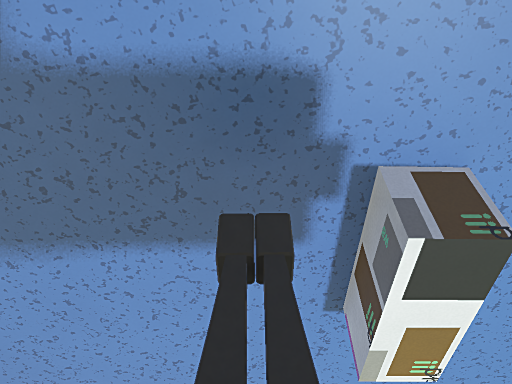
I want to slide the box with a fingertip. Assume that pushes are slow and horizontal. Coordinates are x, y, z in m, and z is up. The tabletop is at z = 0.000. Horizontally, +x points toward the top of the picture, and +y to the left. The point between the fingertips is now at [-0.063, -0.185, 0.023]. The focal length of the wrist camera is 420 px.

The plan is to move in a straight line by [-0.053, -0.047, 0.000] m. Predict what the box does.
It slides, and turns counterclockwise by about 25° (seen from above).

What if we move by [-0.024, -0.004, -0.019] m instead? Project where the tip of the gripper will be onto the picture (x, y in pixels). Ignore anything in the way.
[265, 242]

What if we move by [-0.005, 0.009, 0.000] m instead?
[222, 240]

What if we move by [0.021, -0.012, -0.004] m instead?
[306, 150]

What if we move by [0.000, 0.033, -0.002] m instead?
[129, 224]

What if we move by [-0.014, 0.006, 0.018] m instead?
[230, 319]
